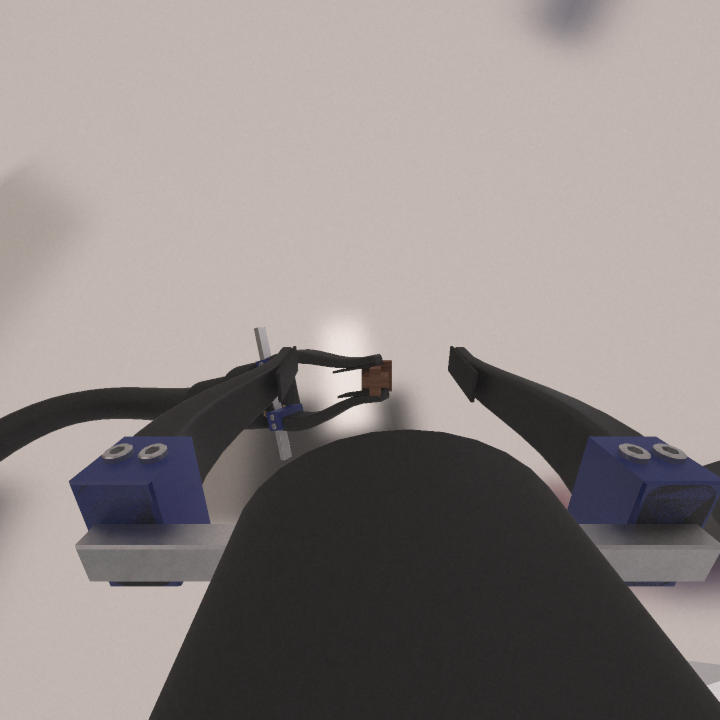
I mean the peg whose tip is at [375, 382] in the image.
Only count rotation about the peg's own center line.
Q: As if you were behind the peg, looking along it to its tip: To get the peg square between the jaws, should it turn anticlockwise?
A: no
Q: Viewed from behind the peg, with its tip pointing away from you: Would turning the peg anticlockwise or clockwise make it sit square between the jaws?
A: clockwise
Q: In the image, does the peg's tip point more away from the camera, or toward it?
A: toward
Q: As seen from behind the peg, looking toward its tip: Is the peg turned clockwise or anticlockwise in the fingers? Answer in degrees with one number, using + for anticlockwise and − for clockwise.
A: 11
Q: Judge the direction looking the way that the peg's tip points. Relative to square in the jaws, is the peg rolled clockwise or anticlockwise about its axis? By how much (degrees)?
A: 11° anticlockwise
